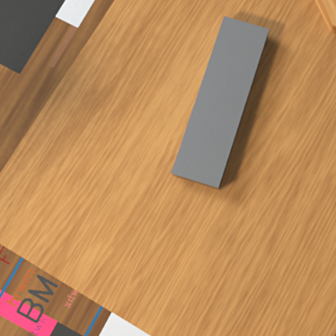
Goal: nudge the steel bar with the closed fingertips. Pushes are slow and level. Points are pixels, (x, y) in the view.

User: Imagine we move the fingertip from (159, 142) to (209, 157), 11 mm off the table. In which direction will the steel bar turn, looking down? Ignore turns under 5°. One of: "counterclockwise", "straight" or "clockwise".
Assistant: counterclockwise
